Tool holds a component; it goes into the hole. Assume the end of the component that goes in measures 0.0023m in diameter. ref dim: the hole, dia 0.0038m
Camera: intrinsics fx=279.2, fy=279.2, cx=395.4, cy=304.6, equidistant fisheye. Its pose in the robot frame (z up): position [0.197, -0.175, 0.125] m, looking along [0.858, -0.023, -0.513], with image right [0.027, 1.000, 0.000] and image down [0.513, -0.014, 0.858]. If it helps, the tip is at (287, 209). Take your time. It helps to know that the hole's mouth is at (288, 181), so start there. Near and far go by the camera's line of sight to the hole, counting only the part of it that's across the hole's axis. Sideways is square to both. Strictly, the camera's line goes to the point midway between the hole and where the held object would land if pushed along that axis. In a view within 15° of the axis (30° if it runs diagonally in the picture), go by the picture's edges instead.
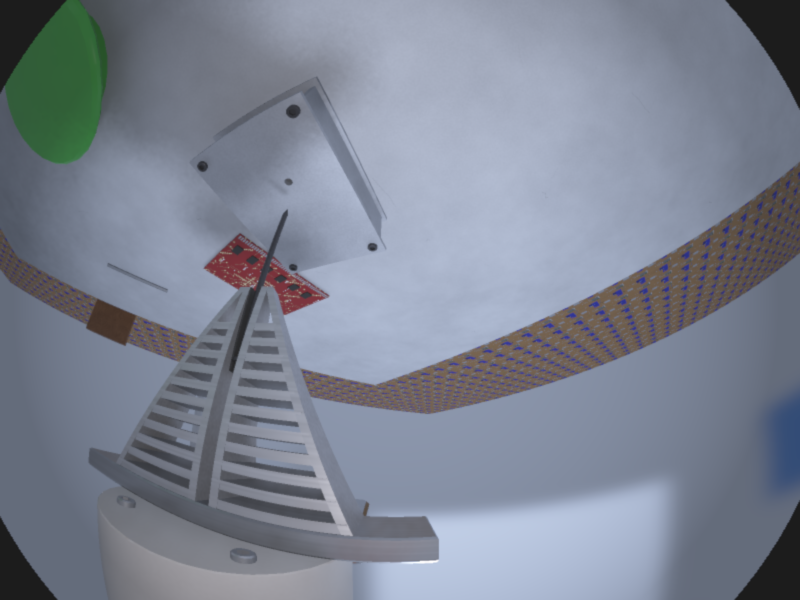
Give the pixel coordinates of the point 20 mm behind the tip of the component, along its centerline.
(275, 241)

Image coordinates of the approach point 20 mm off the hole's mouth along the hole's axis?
(274, 211)

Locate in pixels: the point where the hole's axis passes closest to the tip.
(283, 193)

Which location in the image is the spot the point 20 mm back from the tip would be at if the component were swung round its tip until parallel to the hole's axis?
(274, 243)

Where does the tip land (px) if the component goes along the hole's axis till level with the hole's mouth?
(292, 197)

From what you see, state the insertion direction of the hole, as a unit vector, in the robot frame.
[0.00, 0.00, -1.00]

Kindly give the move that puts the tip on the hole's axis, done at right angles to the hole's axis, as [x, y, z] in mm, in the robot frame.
[-8.5, 0.7, 0.0]

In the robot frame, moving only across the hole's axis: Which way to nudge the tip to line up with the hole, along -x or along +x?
-x

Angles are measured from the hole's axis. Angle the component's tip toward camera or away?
toward

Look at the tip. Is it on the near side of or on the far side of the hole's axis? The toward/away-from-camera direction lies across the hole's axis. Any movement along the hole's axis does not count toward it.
Far side

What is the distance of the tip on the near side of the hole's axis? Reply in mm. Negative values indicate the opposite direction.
-7.3

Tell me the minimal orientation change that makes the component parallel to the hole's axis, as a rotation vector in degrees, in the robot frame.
[2, 3, 0]
